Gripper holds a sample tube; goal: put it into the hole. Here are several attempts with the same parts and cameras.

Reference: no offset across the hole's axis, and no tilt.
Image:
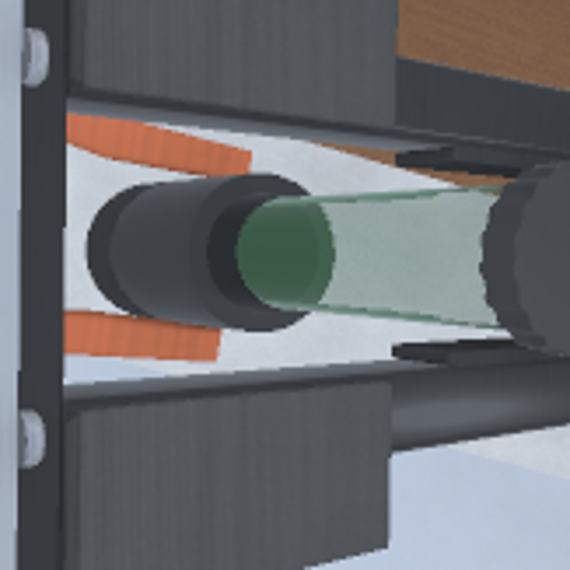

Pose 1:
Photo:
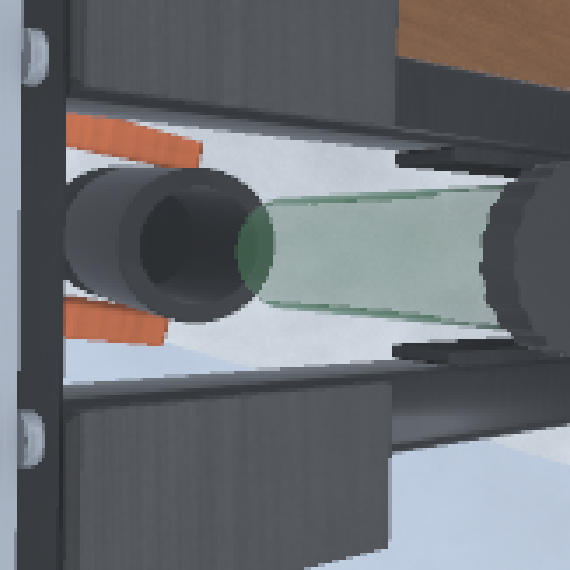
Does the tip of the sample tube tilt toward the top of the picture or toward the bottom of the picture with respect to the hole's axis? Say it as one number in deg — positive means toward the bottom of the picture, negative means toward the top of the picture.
+4

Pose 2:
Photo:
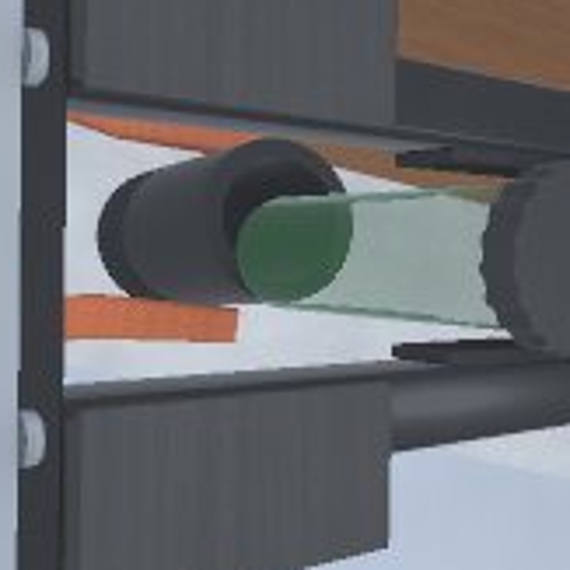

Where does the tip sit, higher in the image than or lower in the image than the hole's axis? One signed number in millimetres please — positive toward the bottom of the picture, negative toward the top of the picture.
+7.0

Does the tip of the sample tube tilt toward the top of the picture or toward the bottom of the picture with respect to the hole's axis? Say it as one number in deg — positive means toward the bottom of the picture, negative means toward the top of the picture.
-4

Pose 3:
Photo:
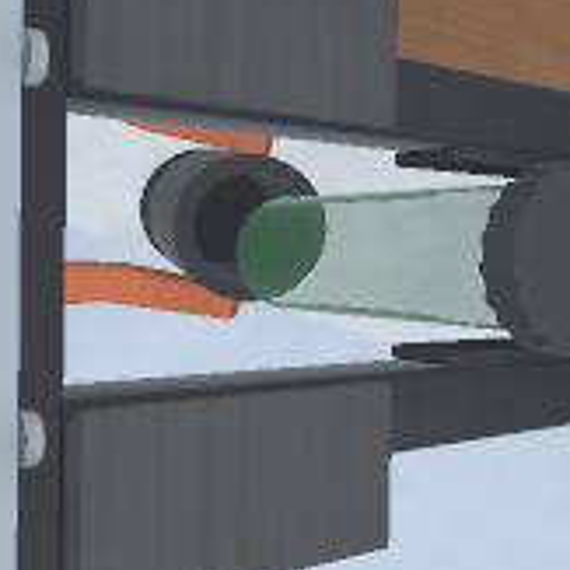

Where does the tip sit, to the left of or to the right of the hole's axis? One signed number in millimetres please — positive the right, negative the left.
+0.6

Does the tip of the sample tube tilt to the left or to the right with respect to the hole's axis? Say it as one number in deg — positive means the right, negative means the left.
-15

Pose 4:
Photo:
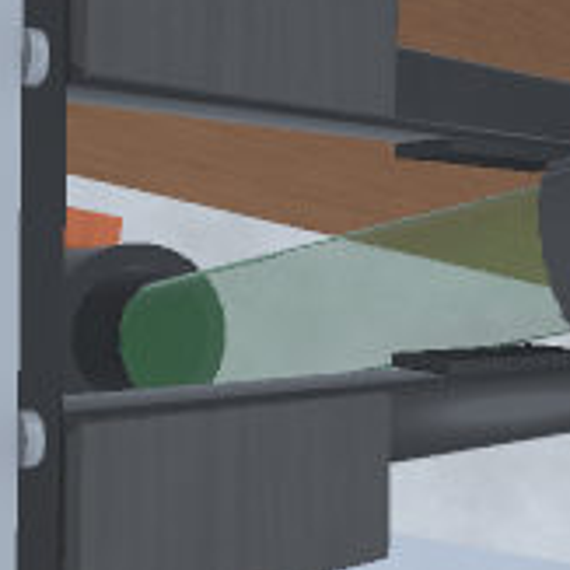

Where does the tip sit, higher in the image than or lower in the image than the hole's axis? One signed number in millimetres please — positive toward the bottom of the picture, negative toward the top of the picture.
+2.0

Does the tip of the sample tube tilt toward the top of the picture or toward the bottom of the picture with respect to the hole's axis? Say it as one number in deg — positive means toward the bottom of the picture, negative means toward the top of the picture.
+10

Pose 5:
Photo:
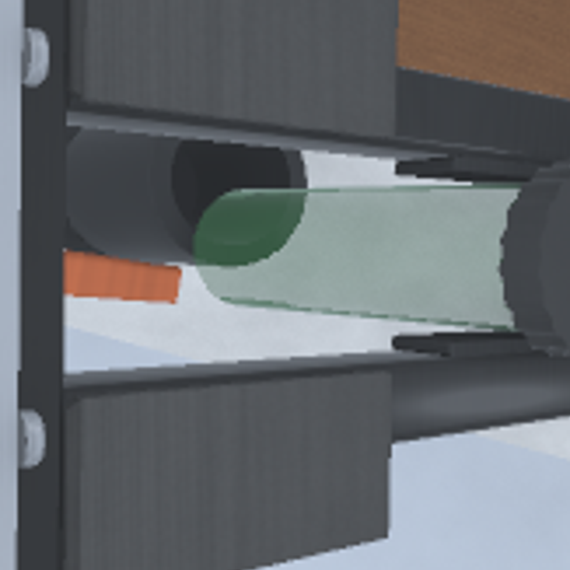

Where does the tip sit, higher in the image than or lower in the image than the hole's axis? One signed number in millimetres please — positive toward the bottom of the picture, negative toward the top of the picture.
+13.3

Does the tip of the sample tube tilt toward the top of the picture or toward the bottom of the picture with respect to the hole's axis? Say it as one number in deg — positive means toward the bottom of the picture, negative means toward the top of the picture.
-1

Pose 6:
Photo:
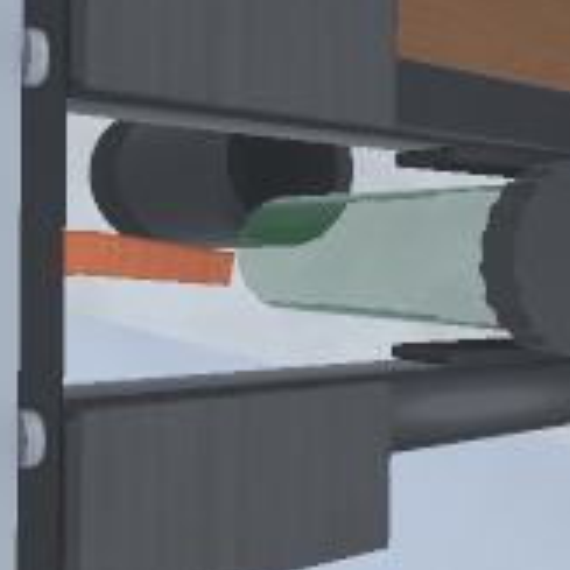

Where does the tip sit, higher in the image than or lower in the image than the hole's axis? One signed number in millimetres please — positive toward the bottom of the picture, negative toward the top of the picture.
+18.4

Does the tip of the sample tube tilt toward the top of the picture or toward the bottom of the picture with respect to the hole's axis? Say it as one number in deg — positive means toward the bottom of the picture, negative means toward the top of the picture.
-1

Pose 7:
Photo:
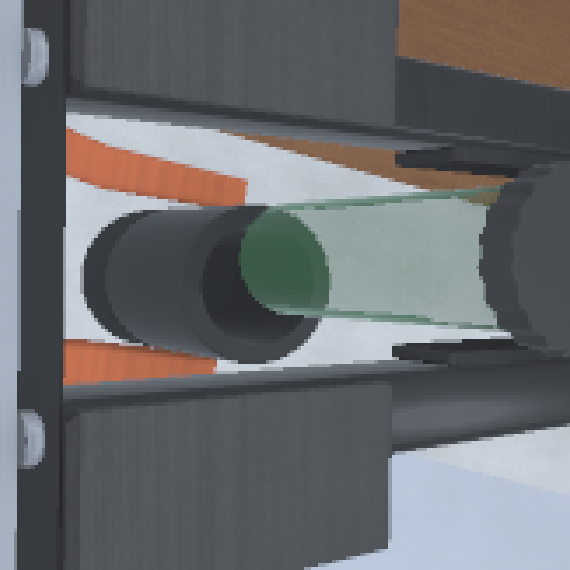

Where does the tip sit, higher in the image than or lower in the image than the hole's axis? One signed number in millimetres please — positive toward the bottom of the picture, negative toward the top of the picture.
-5.7

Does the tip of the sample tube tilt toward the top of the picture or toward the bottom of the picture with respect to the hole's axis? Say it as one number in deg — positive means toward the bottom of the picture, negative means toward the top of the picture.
+1
